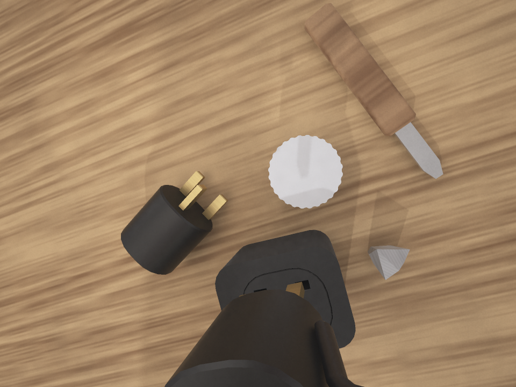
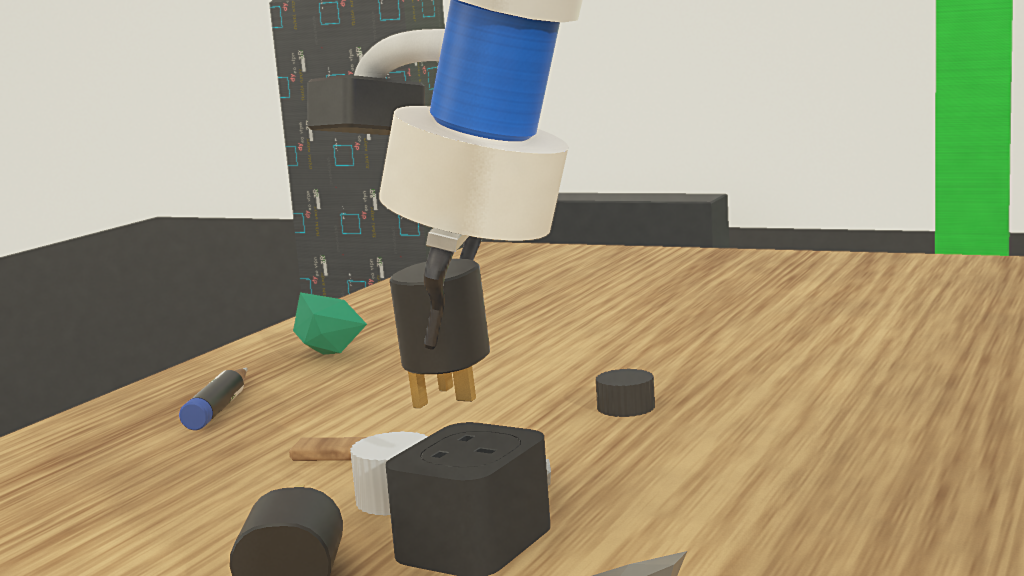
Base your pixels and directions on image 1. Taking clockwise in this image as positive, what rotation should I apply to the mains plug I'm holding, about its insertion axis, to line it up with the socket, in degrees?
+2.1°

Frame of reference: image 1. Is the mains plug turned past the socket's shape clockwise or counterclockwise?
counterclockwise

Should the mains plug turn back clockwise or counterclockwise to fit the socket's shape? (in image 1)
clockwise

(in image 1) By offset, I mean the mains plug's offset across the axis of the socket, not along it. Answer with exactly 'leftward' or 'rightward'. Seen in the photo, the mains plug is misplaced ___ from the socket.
leftward

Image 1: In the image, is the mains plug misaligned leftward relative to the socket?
Yes

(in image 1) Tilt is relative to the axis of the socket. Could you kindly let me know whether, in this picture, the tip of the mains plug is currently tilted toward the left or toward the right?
The tip is tilted toward the right.

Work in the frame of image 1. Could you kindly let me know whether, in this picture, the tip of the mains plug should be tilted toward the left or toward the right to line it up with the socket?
The tip should be tilted toward the left.

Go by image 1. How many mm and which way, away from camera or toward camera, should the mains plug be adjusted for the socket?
7 mm away from the camera.

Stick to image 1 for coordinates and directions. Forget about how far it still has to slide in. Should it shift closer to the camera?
No

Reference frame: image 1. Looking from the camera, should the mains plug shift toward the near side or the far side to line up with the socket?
Far side
